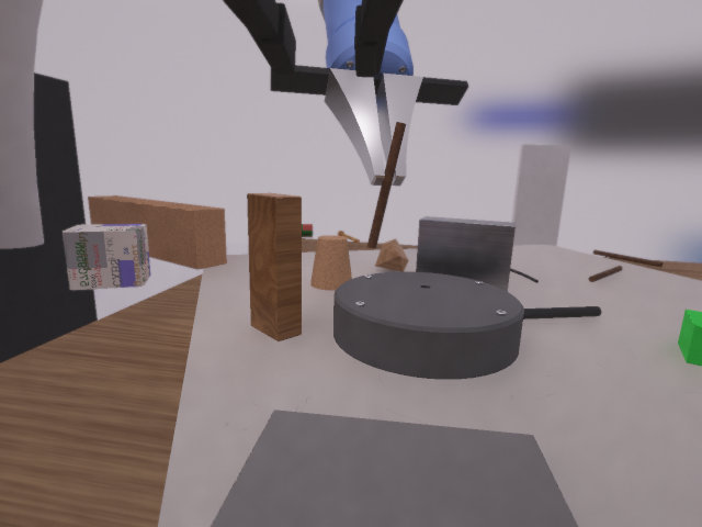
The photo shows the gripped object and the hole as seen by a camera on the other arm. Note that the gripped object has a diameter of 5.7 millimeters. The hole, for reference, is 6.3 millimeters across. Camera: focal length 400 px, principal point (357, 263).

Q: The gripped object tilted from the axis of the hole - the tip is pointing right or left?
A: left
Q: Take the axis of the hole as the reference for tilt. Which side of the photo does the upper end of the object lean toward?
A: The right.
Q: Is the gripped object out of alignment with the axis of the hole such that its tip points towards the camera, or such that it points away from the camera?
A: towards
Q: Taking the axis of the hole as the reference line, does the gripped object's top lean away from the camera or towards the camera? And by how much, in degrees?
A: 3.2° away
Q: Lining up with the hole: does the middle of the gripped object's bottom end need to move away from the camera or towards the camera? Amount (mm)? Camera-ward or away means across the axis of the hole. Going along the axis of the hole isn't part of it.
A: Unclear from this view: probably between 8.0 mm towards and 2.0 mm away. I'd look again from closer, or from another side.
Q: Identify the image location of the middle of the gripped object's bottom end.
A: (371, 247)
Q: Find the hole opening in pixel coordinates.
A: (425, 286)
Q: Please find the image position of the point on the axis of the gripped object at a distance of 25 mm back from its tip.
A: (381, 206)
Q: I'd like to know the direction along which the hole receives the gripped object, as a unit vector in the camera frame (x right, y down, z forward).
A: [-0.03, 0.97, 0.23]
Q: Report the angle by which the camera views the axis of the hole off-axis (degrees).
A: 74.2
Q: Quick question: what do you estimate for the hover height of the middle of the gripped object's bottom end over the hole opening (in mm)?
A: 22.0
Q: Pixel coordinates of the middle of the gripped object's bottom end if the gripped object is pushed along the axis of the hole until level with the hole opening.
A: (370, 282)
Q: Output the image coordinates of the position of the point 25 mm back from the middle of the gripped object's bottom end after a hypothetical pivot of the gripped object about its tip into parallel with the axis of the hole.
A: (373, 205)
